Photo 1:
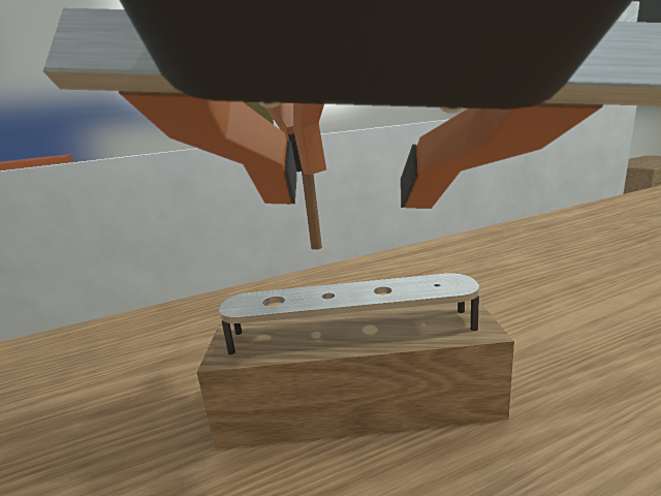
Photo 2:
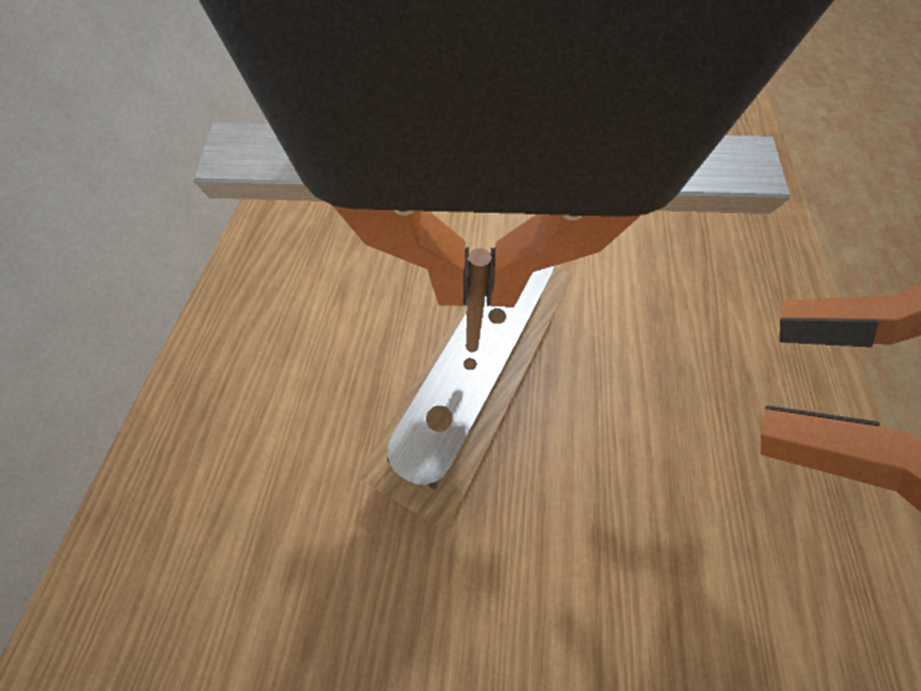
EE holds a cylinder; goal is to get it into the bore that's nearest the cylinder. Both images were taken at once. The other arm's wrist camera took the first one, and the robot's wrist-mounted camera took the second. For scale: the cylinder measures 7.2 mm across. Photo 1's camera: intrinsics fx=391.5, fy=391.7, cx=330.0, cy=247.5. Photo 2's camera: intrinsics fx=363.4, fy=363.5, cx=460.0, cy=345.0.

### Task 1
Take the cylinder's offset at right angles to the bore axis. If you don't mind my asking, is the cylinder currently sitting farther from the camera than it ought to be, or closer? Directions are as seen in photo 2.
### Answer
closer

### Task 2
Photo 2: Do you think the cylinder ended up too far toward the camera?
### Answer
Yes
